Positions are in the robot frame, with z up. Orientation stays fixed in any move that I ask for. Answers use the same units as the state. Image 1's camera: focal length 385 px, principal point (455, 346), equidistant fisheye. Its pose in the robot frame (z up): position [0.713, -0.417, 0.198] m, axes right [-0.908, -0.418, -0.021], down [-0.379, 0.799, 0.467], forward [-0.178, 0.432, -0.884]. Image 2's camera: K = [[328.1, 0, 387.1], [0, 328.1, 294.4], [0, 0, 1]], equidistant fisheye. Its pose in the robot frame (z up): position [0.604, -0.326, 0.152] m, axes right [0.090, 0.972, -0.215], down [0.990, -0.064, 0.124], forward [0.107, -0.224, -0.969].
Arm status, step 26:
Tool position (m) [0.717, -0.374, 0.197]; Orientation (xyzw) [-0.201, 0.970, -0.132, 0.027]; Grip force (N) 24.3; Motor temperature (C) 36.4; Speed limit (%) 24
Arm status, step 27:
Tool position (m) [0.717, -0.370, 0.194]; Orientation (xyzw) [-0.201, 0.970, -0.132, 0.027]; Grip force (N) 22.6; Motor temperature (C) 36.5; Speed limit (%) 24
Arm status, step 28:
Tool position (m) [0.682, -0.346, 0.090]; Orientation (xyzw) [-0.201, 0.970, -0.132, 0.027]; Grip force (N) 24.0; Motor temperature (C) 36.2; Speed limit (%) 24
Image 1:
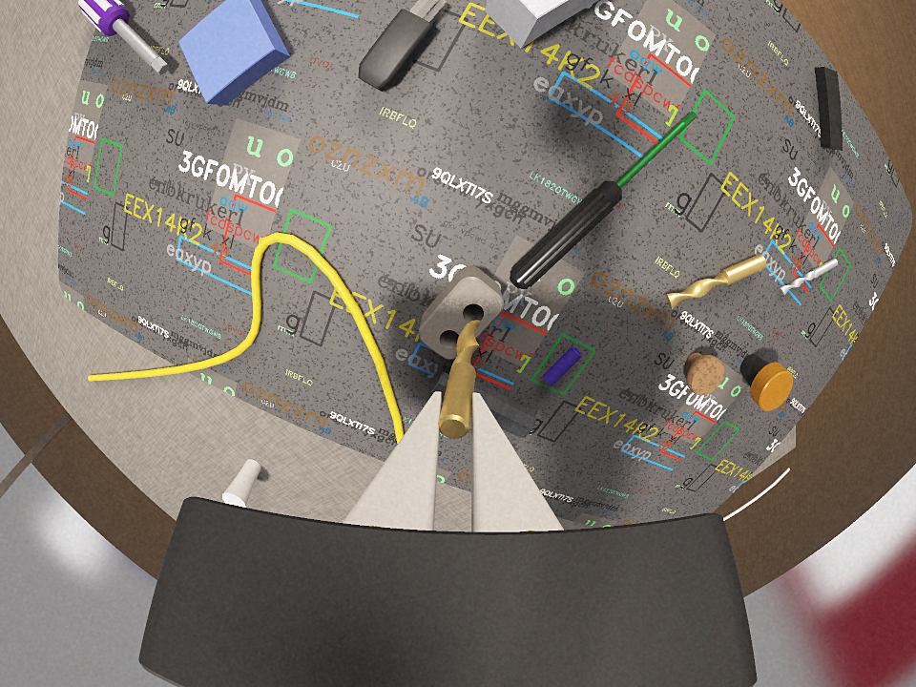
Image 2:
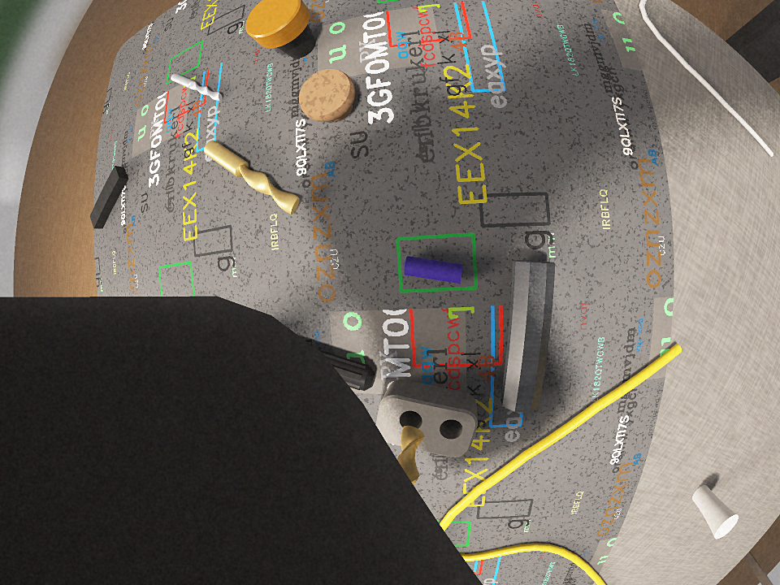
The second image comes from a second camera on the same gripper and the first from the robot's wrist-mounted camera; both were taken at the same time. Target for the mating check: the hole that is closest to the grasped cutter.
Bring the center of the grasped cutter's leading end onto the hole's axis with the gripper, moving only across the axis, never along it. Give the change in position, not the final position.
[0.000, -0.003, 0.000]

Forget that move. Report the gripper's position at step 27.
[0.717, -0.370, 0.194]
